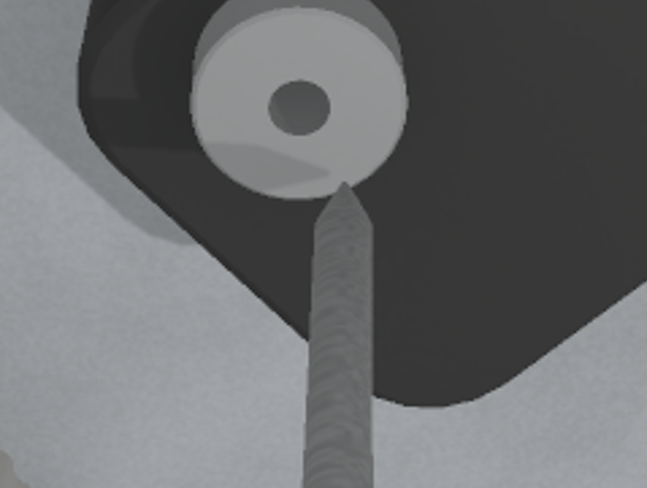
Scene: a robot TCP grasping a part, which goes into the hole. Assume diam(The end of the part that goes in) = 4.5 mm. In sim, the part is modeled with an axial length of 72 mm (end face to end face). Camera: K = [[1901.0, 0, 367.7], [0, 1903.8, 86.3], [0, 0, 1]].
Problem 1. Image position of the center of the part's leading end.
(344, 185)
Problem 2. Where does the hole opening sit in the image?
(299, 108)
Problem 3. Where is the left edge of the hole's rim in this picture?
(268, 109)
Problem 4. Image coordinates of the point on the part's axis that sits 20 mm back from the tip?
(341, 328)
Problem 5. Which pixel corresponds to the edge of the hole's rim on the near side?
(297, 80)
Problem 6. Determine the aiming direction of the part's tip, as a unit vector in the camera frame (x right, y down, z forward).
[0.00, -0.46, 0.89]
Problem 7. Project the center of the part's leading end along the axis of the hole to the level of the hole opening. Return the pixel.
(343, 174)
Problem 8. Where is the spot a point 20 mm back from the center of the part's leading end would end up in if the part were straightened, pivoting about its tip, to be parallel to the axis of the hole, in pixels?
(354, 324)
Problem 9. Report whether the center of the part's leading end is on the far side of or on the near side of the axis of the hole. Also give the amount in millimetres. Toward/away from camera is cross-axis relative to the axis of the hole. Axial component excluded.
6.3 mm to the far side
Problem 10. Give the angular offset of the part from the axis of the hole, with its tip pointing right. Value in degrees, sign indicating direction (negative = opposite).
2.7
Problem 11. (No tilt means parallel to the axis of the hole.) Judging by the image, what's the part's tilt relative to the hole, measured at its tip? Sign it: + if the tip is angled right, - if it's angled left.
2.7°
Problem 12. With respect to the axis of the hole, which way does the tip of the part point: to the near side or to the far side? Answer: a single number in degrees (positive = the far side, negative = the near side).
-0.8
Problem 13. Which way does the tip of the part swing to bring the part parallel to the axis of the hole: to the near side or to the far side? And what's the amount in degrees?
0.8° to the far side
